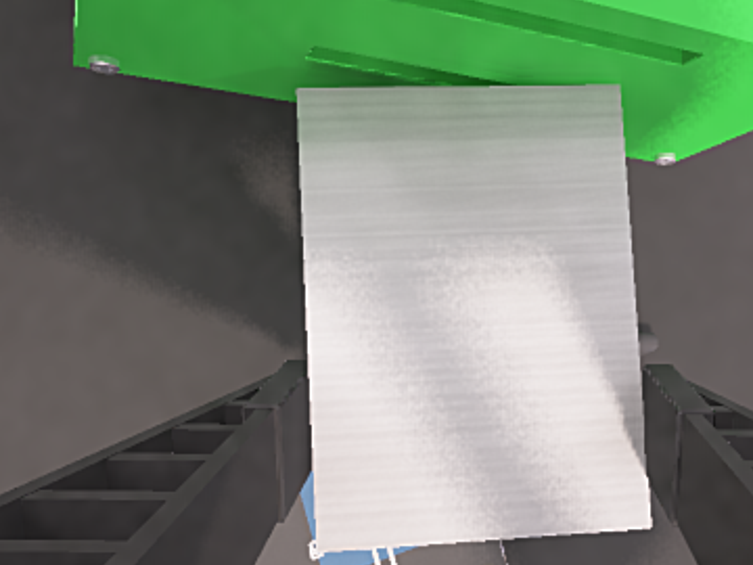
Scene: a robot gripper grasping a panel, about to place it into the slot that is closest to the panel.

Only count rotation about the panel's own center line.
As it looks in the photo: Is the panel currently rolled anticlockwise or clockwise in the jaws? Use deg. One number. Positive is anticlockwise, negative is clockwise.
-5.9
